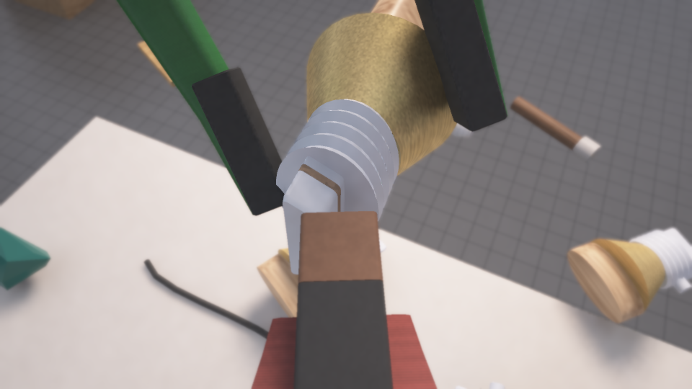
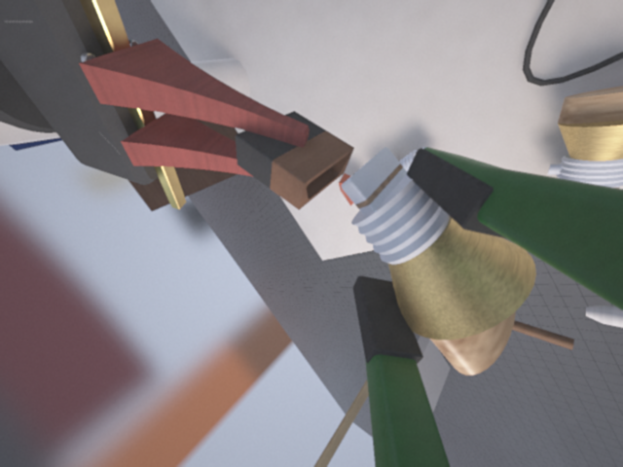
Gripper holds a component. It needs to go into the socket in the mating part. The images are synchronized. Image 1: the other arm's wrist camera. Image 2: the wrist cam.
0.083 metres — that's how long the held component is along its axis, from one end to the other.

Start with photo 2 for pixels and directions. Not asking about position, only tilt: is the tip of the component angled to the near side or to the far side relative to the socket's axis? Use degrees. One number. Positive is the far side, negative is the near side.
-13.0

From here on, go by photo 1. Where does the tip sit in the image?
(305,245)

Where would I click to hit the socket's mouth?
(340,264)

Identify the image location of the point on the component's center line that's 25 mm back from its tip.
(339,177)

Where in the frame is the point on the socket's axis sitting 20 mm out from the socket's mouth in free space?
(338,198)

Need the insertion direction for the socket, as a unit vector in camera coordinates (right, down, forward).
[0.03, 0.75, -0.66]

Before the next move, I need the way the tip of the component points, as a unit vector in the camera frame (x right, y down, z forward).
[-0.34, 0.71, -0.62]

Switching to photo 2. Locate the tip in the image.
(361,167)

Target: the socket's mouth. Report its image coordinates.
(327,177)

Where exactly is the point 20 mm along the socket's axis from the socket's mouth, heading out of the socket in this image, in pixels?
(366,202)

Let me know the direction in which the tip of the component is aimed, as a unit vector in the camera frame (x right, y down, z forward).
[-0.65, -0.76, -0.09]

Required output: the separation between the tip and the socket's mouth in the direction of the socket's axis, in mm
10.0

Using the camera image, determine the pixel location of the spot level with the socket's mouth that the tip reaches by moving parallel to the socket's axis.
(341,154)

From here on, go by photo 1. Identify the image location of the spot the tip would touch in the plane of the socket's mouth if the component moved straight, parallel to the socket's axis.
(303,280)

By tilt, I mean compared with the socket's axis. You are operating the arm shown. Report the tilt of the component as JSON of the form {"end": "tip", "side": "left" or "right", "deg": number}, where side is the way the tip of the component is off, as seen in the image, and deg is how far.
{"end": "tip", "side": "left", "deg": 21.3}

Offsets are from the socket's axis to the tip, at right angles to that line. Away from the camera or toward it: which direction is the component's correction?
Toward the camera.

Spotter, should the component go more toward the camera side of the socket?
Yes
